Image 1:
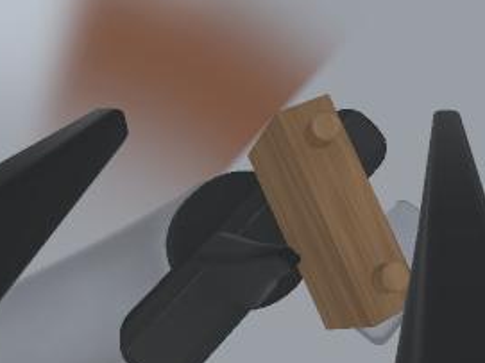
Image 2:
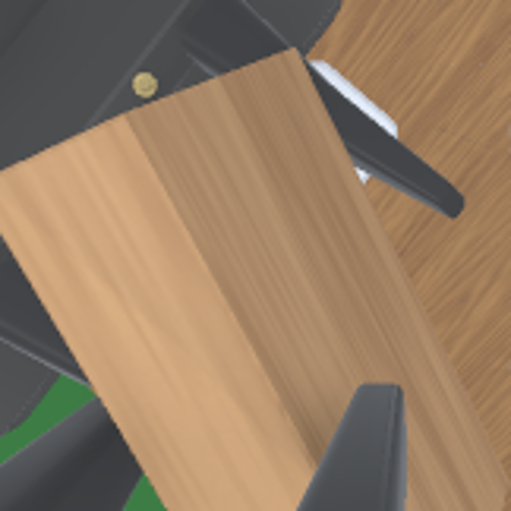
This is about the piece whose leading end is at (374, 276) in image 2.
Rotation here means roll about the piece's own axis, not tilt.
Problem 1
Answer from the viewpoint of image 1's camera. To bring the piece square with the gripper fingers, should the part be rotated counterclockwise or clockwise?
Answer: Counterclockwise

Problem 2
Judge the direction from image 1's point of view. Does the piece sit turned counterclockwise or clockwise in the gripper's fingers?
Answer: Clockwise

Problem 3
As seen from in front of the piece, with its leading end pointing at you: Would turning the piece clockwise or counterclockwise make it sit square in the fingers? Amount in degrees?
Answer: Counterclockwise, 24°

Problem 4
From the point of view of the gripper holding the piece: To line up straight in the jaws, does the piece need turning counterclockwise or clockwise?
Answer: Clockwise
